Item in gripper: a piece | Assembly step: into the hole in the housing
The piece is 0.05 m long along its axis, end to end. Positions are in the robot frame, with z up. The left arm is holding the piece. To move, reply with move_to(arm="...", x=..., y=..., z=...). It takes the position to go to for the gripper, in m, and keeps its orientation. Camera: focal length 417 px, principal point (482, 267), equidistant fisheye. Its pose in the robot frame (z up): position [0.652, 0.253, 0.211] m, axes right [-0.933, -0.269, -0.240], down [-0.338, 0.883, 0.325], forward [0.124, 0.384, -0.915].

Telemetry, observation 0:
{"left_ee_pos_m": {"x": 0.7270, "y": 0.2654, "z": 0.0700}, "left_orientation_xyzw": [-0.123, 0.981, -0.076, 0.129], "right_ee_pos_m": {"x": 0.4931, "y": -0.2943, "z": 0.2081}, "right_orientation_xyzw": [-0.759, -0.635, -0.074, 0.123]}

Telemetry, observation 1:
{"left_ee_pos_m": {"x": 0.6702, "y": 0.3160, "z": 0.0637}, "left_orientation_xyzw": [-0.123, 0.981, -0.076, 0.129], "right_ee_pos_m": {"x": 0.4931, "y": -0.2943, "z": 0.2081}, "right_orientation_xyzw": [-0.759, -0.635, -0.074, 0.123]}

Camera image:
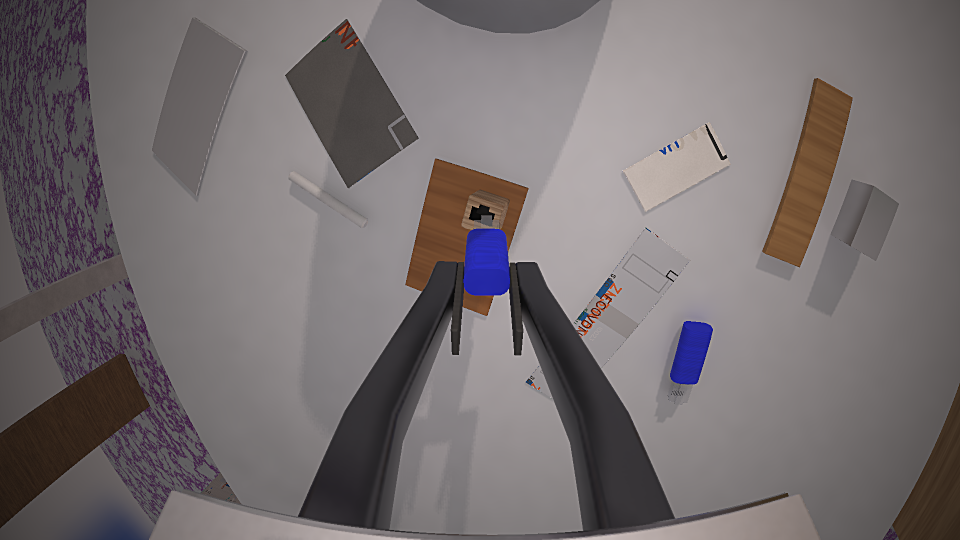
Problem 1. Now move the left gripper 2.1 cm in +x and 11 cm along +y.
move_to(arm="left", x=0.6912, y=0.4260, z=0.0637)

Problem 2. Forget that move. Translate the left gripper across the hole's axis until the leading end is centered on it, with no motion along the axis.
move_to(arm="left", x=0.6746, y=0.3138, z=0.0637)

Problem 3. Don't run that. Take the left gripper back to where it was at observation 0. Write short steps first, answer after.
Now at {"x": 0.6702, "y": 0.3160, "z": 0.0637}
Move by {"x": 0.0568, "y": -0.0506, "z": 0.0063}
x: 0.6702 + 0.0568 = 0.7270
y: 0.3160 - 0.0506 = 0.2654
z: 0.0637 + 0.0063 = 0.0700
Answer: move_to(arm="left", x=0.7270, y=0.2654, z=0.0700)
